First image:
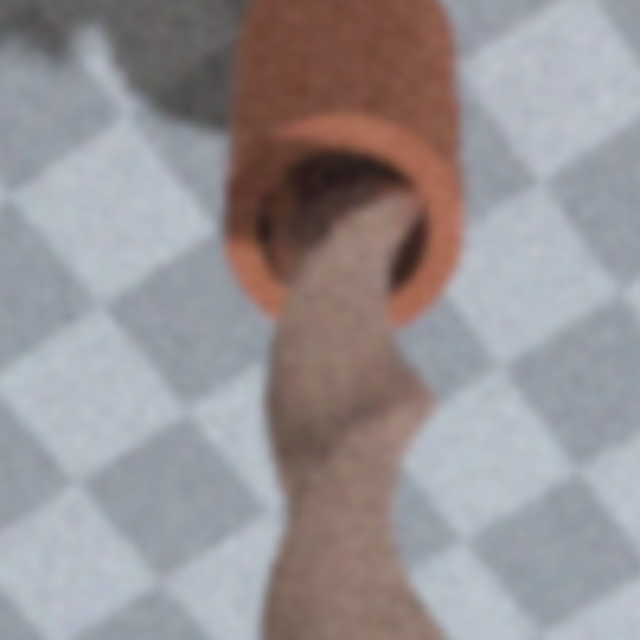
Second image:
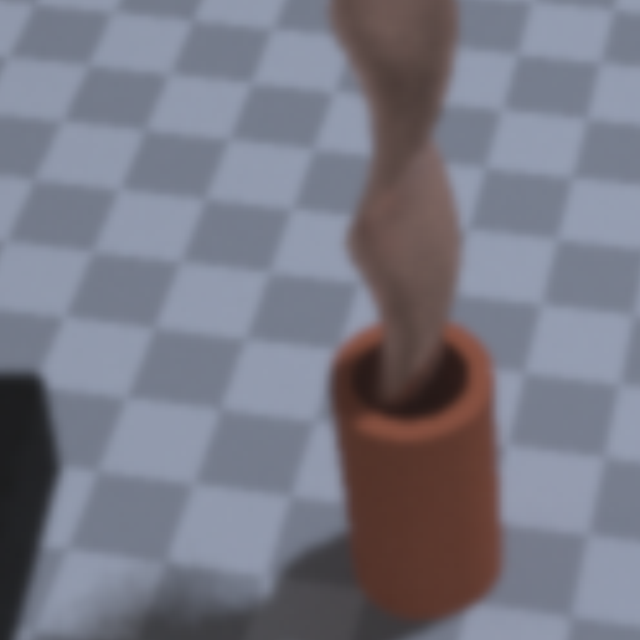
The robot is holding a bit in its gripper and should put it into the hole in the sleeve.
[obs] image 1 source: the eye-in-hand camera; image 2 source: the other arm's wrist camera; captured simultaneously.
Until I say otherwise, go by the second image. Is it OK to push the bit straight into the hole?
No. Swing the bit's tail end 2 deg left, pivoting on its leading end. Shift the bit 0.6 mm towards the camera. Then guide it straight in.
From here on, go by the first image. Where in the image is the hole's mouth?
(343, 230)
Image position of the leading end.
(347, 222)
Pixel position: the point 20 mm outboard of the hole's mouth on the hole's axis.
(340, 389)
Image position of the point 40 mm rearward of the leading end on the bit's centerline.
(354, 599)
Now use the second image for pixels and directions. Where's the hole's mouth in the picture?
(410, 376)
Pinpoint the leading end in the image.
(408, 369)
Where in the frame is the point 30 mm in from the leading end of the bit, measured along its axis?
(397, 107)
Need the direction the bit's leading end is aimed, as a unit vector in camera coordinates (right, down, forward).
[-0.03, 0.62, 0.79]
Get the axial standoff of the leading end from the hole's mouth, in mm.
0.2 mm
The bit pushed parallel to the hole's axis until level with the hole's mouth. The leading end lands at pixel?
(408, 371)
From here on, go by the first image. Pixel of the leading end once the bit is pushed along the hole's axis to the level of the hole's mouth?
(347, 220)
